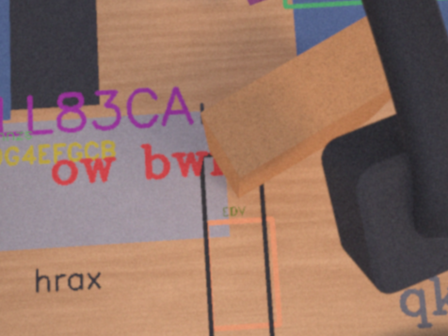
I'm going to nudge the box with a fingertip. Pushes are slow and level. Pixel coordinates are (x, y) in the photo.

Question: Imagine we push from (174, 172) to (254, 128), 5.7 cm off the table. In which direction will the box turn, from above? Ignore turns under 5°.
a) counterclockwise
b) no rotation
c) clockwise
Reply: b

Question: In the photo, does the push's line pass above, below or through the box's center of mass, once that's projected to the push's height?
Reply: Through it

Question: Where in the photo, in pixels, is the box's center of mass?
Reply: (298, 116)

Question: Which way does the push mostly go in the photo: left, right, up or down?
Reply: right
